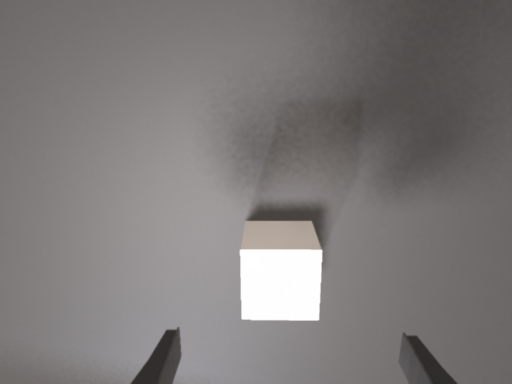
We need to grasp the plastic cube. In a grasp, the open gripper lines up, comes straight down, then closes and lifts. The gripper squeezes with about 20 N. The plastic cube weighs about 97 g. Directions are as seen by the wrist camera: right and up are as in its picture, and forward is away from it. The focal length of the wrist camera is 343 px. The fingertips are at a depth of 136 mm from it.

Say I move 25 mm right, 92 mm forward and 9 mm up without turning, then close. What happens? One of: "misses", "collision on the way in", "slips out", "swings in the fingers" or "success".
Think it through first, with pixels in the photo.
Open fingertips: (248, 267) and (379, 269)
Their height above the table: 25 mm
Way in: a finger hits the plastic cube at (246, 294).
Answer: collision on the way in

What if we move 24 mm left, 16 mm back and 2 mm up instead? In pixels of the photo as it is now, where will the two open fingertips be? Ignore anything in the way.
(103, 356) and (351, 363)

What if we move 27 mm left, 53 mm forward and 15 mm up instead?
(153, 273) and (310, 276)

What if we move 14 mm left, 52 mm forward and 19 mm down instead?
(176, 335) and (335, 339)

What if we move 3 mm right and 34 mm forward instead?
(202, 311) and (377, 315)

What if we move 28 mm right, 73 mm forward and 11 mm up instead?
(252, 271) and (395, 274)

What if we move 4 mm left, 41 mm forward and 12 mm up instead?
(190, 283) and (359, 287)

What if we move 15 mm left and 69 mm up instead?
(143, 170) and (362, 172)
